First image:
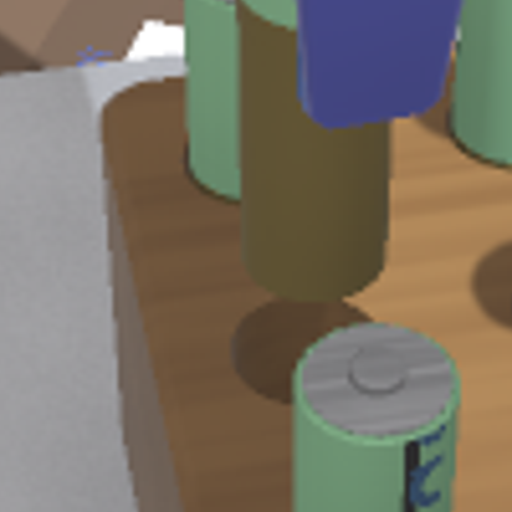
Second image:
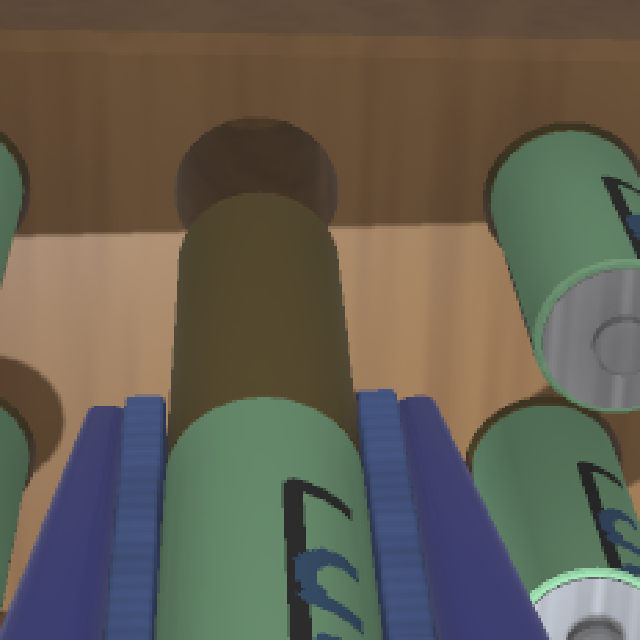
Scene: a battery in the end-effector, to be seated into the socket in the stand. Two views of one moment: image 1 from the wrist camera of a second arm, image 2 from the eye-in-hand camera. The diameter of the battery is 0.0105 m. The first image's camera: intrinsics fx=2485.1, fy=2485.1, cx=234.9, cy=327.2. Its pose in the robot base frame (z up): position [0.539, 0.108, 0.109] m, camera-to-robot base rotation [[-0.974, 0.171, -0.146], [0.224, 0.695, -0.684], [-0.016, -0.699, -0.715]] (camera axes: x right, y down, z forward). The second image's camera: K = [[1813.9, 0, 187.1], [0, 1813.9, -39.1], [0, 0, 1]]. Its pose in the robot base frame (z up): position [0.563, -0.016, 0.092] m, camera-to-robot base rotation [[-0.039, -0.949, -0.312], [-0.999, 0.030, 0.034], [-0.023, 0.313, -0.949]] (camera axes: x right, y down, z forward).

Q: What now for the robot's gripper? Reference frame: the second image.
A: It's lined up and straight, so slide it straight in.
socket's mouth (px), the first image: [307, 349]
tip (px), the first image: [314, 255]
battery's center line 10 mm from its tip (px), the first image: [315, 150]
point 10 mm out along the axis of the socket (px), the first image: [308, 252]
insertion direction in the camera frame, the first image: [0.02, 0.70, 0.72]
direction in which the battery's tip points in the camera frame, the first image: [0.01, 0.70, 0.72]
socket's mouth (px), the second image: [256, 192]
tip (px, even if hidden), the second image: [258, 262]
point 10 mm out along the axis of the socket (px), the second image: [258, 259]
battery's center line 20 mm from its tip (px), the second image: [262, 433]
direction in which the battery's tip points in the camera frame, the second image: [0.02, -0.31, 0.95]
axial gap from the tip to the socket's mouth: 10 mm
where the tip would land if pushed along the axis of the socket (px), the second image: [256, 198]
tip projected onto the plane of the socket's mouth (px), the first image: [313, 348]
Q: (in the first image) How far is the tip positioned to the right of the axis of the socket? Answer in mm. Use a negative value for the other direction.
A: 0
